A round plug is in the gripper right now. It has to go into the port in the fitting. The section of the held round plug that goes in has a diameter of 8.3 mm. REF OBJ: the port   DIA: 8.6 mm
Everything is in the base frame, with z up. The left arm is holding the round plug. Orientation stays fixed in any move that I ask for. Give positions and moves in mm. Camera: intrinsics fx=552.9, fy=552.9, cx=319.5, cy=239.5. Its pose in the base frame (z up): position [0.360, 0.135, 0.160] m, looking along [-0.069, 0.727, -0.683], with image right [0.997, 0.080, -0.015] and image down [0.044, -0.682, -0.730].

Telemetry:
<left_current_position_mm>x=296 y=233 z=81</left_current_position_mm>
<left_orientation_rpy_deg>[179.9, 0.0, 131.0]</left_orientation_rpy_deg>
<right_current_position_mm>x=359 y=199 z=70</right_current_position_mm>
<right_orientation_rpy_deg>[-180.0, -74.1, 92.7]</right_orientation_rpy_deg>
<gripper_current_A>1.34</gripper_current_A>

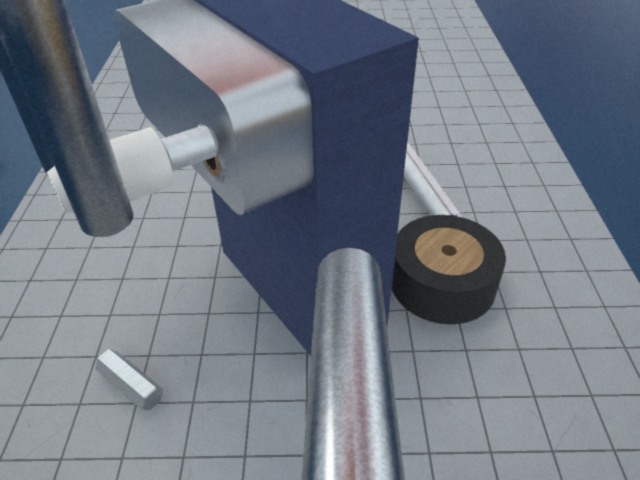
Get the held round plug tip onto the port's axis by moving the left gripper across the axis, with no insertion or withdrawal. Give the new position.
x=292 y=238 z=73
